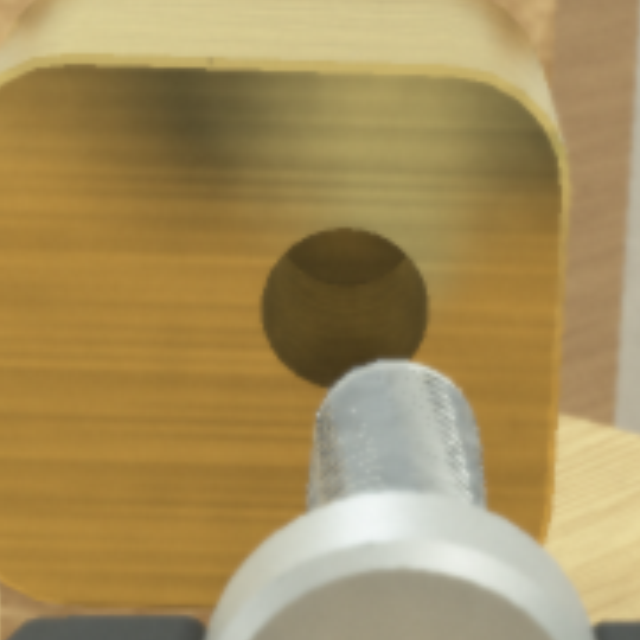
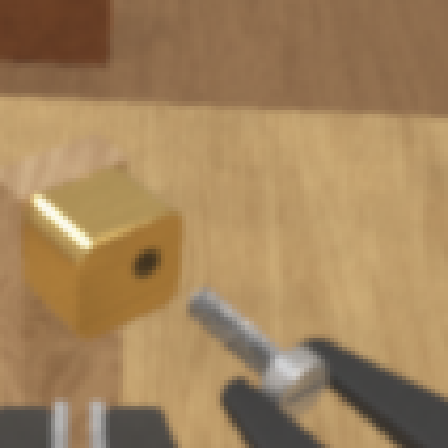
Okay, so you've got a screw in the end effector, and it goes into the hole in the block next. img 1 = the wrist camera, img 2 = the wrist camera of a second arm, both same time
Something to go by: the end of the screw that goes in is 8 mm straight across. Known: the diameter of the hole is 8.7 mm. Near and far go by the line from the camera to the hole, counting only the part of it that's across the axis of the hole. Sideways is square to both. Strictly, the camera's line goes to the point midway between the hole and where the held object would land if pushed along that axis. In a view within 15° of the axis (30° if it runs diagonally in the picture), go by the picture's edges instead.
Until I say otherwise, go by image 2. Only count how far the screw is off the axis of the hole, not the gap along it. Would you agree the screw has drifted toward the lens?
No

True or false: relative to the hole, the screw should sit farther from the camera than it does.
False

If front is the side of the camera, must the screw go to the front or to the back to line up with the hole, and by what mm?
To the front, 2.6 mm.
